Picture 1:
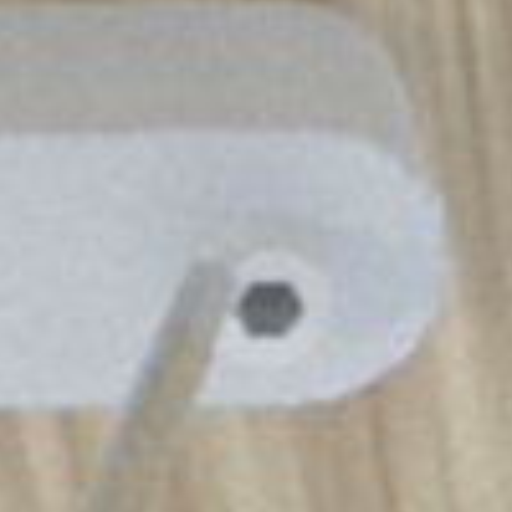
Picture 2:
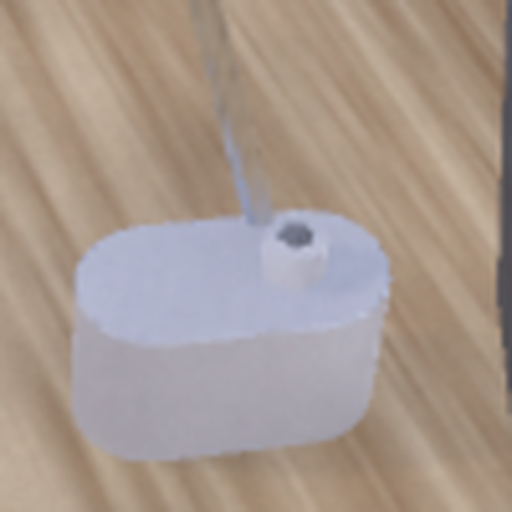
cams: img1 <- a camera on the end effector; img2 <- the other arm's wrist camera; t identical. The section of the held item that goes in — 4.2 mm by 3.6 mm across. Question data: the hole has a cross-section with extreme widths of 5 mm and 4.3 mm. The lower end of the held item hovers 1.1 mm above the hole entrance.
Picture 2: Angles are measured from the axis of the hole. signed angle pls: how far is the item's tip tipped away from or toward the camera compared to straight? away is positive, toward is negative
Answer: +4°
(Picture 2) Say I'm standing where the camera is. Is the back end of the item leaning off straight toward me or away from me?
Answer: Toward
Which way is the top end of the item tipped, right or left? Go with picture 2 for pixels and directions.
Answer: It's tipped left.
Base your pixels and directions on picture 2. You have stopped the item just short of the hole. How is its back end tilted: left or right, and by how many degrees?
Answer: Left, 14°
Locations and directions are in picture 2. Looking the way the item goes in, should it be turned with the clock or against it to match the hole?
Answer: With it
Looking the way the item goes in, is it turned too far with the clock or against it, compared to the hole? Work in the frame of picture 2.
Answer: Against it
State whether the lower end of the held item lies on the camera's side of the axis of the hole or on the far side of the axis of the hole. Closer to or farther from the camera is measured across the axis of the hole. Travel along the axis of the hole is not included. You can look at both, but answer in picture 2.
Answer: Far side
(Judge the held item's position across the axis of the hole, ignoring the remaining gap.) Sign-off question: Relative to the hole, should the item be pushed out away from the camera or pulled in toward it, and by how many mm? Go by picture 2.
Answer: In toward the camera, 1.2 mm
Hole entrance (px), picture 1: [269, 310]
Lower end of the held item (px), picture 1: [209, 283]
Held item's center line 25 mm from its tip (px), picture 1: [132, 465]
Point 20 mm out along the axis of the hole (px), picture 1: [295, 458]
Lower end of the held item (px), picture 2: [261, 218]
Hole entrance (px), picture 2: [296, 234]
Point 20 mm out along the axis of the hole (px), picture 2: [310, 123]
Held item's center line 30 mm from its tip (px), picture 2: [217, 55]
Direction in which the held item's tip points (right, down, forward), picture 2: [0.17, 0.71, 0.68]
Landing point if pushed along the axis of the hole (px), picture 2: [260, 223]
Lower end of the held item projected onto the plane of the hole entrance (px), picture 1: [208, 276]
